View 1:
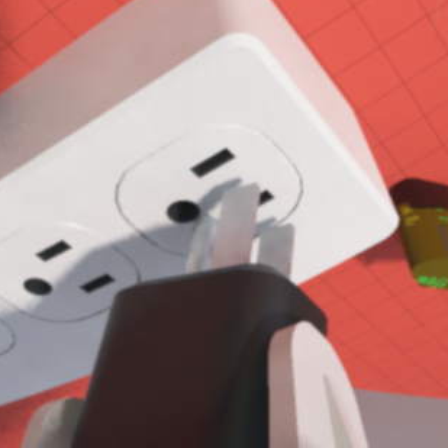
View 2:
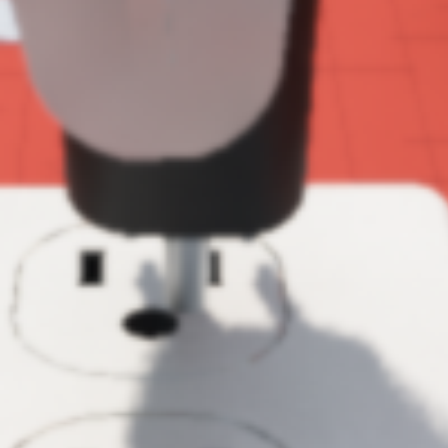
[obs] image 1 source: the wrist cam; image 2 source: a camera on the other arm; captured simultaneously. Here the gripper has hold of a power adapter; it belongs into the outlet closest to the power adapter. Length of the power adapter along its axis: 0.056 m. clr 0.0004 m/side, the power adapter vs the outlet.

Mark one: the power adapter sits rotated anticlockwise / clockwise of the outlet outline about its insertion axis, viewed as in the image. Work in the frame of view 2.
clockwise
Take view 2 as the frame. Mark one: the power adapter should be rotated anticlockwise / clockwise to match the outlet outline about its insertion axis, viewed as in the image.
anticlockwise
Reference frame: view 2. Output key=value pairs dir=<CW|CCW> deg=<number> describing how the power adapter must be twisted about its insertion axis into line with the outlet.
dir=CCW deg=3
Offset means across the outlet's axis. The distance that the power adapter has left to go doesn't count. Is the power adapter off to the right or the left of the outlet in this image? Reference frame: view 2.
The right
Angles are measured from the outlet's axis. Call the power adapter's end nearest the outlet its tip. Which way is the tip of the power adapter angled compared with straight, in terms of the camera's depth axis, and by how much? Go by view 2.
Away from the camera, 16°
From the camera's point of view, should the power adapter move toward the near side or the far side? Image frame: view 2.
Toward the near side.
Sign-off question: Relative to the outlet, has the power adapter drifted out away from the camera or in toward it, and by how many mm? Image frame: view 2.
Out away from the camera, 2.5 mm
